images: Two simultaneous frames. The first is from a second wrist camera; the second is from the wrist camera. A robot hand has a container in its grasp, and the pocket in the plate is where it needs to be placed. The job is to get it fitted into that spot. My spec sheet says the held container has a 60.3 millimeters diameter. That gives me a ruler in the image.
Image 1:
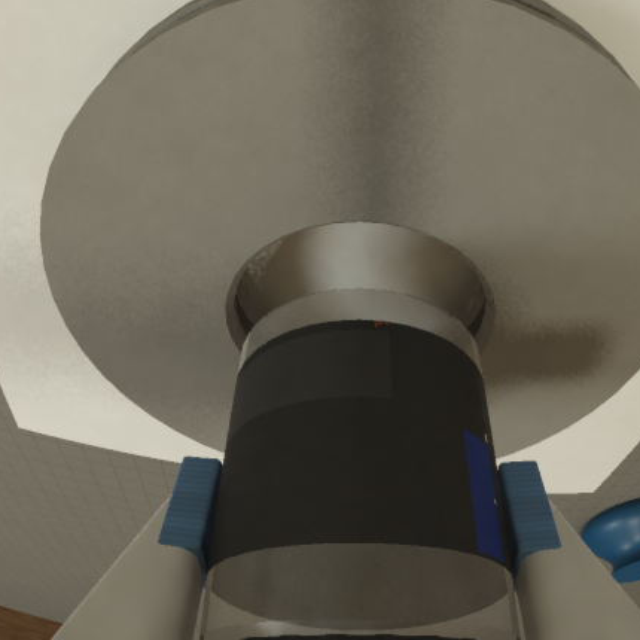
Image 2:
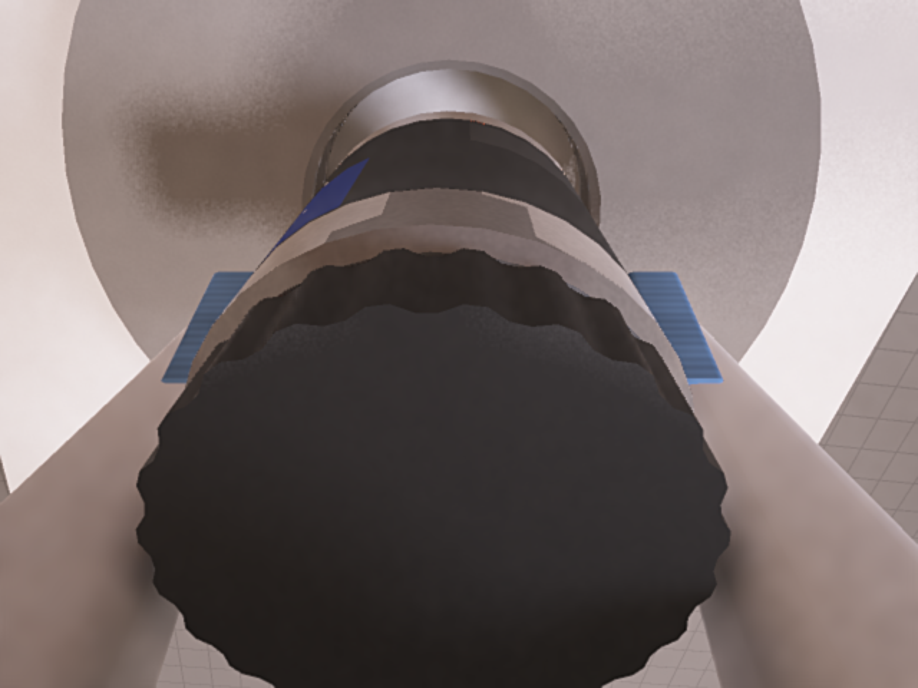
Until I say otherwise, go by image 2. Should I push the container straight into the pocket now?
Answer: Yes. It's lined up and straight, so guide it straight in.
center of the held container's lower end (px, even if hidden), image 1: (360, 366)
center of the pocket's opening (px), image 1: (360, 326)
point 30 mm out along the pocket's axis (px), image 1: (359, 418)
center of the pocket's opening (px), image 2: (451, 222)
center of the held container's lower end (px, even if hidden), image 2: (450, 249)
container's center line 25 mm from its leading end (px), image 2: (447, 295)
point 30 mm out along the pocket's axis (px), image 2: (449, 269)
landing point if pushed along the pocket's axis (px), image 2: (450, 227)
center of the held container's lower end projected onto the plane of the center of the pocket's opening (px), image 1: (360, 323)
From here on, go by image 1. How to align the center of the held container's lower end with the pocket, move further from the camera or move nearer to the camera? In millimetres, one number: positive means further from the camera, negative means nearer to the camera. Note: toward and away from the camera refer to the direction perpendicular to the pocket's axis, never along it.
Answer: 1.3
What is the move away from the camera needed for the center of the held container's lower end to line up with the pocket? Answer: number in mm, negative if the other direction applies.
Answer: 1.3
